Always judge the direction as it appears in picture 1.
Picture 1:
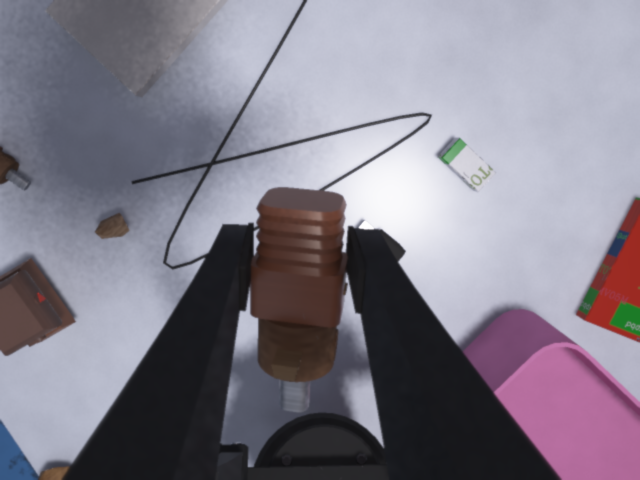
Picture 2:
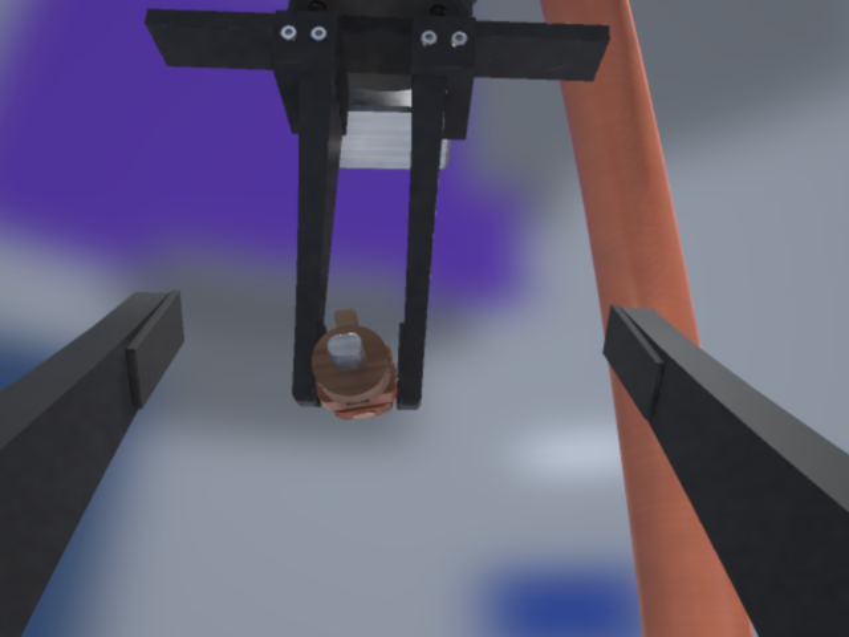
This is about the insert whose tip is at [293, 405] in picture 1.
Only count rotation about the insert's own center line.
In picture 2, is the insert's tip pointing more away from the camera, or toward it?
toward
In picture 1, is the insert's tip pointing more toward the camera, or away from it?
away
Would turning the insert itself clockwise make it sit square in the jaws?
no
